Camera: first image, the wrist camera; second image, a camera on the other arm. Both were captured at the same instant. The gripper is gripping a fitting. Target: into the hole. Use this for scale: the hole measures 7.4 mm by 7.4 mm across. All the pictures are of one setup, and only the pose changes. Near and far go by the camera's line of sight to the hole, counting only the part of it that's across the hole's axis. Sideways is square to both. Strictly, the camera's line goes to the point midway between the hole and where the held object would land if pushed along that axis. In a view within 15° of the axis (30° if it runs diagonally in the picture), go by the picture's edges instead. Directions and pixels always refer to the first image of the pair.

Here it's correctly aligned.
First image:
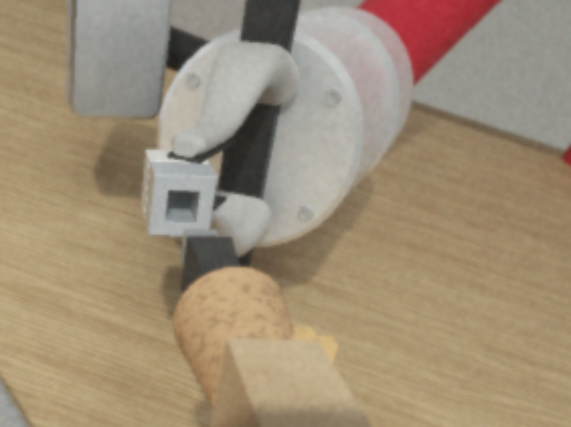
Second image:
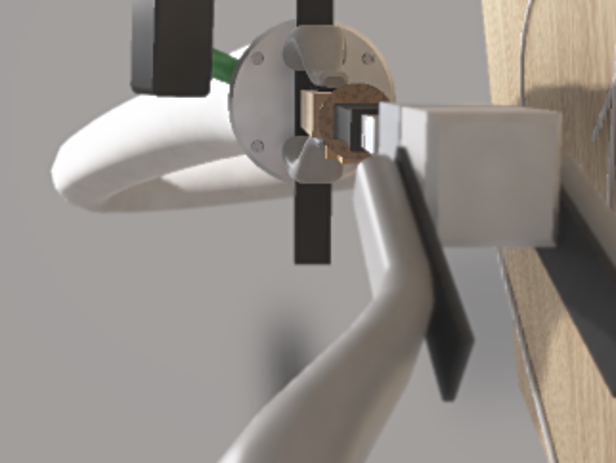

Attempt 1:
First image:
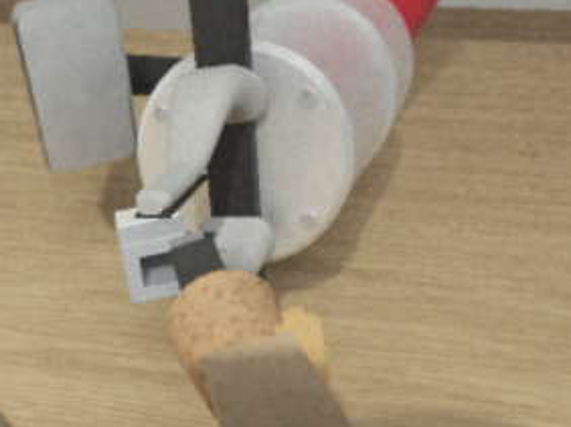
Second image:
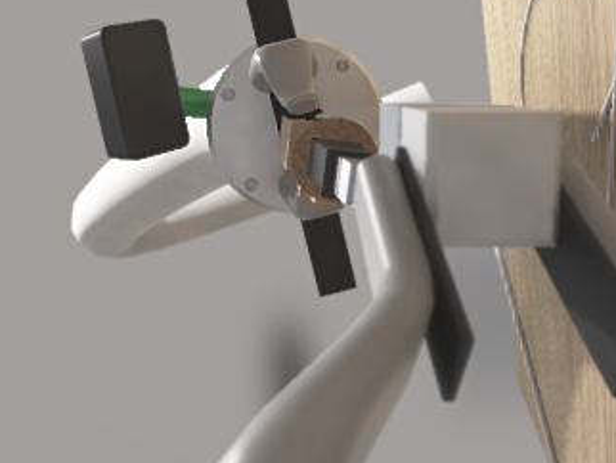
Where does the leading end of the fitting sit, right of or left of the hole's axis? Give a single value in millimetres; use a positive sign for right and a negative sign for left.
7.5

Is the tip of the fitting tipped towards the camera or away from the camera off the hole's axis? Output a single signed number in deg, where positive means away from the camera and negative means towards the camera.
0

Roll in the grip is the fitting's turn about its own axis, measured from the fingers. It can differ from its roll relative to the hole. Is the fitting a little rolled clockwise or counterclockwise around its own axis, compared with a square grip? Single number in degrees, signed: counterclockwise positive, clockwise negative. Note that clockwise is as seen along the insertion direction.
21
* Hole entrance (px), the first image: [158, 270]
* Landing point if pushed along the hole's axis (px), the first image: [182, 234]

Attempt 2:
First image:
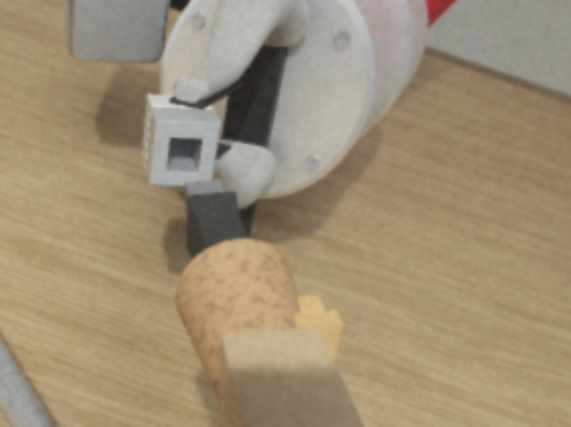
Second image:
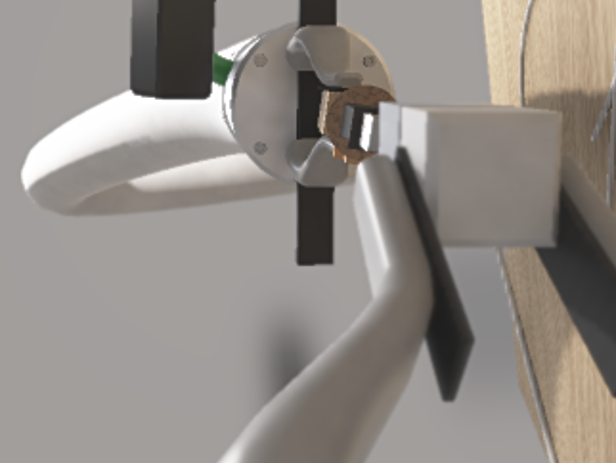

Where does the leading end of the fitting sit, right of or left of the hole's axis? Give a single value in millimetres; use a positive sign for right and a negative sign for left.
0.3

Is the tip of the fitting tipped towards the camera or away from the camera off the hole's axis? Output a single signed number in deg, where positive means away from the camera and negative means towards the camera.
-4

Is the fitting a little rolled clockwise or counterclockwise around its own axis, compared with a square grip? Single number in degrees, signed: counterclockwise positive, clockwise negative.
8
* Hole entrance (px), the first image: [184, 155]
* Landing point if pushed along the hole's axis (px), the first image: [185, 154]
